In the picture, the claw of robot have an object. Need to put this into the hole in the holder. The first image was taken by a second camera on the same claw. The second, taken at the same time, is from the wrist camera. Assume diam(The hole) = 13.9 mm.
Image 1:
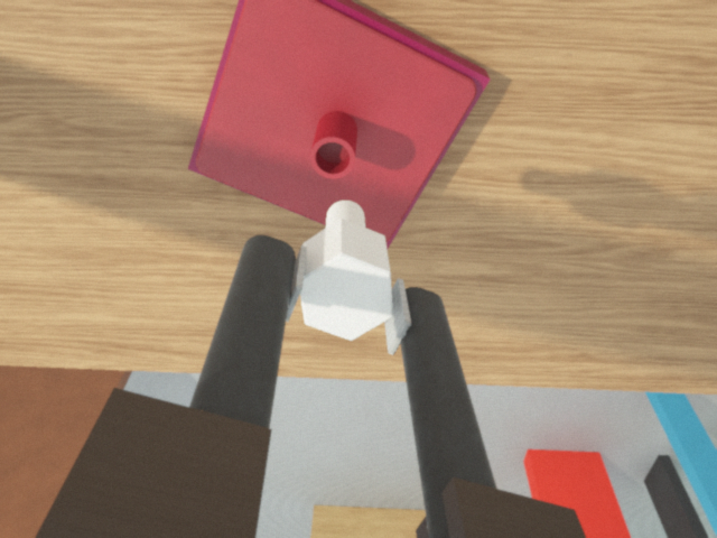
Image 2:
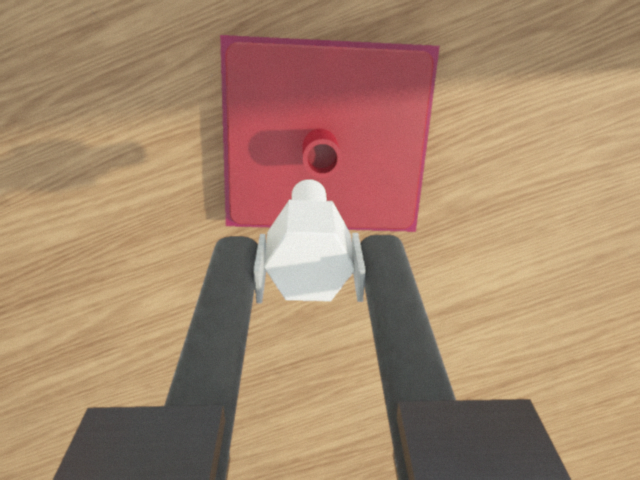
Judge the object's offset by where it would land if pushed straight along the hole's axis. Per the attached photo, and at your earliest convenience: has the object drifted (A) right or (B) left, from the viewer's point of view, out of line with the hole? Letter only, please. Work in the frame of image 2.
B
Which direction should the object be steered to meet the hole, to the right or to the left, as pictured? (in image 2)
It should be steered to the right.
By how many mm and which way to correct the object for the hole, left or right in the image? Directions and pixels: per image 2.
7.1 mm right
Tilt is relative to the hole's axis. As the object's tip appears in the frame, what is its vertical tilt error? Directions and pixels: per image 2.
Tip tilted up
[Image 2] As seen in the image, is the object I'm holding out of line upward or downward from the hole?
downward
